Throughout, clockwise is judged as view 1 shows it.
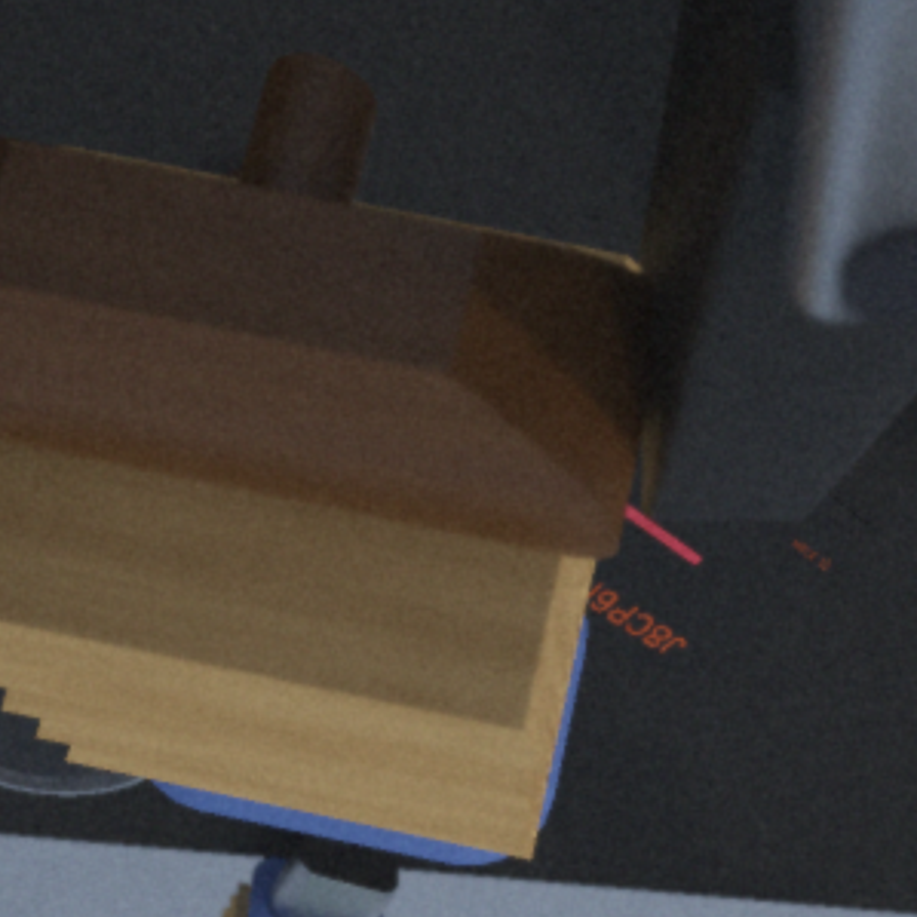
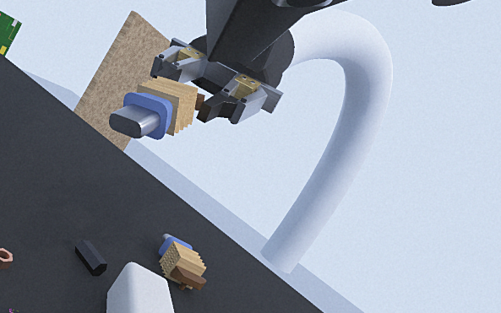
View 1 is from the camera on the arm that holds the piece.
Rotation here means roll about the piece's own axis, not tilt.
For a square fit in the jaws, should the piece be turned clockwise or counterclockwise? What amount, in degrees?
Counterclockwise, 12°
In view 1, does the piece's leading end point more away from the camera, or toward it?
Away
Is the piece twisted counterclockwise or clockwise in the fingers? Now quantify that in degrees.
Clockwise, 12°
